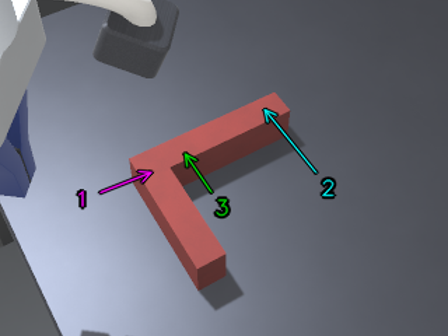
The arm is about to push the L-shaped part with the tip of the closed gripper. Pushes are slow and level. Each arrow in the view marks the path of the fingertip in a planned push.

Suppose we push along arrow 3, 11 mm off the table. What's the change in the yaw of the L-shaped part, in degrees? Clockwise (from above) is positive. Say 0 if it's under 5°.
0
